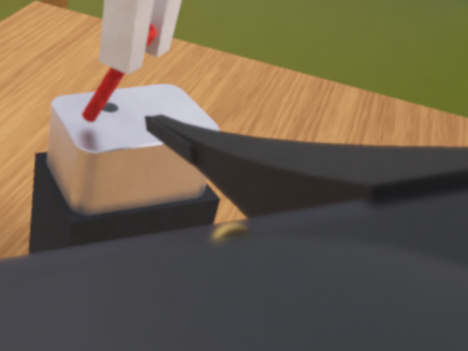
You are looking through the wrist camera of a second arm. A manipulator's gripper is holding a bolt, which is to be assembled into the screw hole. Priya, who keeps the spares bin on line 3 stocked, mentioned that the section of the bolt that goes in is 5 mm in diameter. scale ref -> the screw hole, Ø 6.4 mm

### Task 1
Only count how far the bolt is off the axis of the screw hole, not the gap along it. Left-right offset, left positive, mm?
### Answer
6.1 mm
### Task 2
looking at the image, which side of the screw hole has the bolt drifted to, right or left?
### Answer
left
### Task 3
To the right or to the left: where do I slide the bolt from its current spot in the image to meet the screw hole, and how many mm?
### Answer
To the right, 6.1 mm
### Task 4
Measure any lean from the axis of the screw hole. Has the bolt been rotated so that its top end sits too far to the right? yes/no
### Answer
yes
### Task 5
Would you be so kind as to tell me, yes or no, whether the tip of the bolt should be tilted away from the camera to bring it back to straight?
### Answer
No
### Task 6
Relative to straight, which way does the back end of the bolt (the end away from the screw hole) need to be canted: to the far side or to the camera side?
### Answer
Far side
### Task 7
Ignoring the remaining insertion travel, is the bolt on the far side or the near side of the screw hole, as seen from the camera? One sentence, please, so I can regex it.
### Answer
It is on the near side.
